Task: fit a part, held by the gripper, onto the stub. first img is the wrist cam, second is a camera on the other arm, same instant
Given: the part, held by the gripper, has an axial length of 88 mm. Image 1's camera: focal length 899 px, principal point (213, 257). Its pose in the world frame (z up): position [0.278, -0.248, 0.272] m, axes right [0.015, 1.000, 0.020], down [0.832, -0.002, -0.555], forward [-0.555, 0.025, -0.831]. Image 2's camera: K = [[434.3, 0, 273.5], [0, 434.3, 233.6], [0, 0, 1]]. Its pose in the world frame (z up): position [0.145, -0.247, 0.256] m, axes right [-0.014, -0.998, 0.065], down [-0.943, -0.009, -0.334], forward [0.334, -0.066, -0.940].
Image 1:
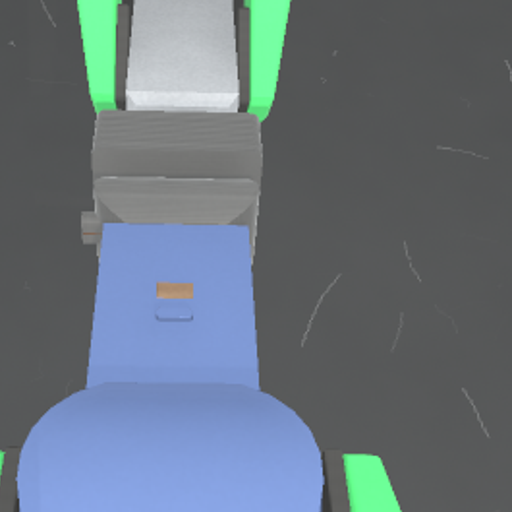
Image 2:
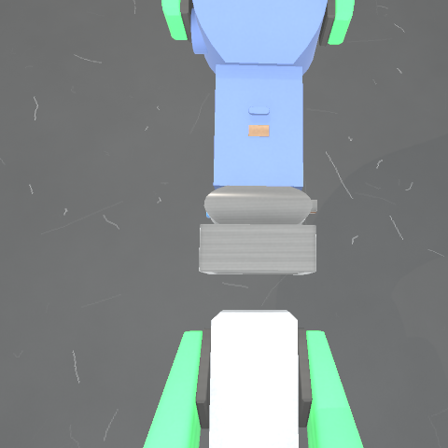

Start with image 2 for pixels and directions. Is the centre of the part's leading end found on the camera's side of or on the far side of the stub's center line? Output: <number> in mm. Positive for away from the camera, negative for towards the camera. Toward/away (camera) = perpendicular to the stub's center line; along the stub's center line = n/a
0

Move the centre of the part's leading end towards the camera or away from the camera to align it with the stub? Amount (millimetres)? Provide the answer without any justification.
0 mm

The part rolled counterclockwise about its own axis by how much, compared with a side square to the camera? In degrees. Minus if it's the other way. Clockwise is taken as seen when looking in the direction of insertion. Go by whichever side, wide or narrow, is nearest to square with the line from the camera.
0.4

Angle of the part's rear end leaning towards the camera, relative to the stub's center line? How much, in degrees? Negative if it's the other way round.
-0.2

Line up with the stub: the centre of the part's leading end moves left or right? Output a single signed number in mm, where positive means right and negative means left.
-1

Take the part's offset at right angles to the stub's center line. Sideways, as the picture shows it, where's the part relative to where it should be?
Too far right
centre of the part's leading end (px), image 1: (177, 162)
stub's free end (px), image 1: (181, 132)
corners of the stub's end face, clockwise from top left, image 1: (135, 105), (228, 107), (225, 158), (136, 156)
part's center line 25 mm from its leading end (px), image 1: (175, 258)
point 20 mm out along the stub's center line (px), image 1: (181, 200)
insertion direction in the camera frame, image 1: [-0.02, -0.69, 0.72]
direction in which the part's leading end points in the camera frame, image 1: [-0.02, -0.69, 0.72]
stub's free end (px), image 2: (254, 311)
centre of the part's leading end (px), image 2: (257, 273)
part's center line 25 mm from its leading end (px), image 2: (258, 179)
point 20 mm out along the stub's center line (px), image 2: (255, 234)
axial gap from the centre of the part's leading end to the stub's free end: 10 mm
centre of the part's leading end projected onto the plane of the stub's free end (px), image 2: (257, 311)
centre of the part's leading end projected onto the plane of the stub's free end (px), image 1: (178, 130)
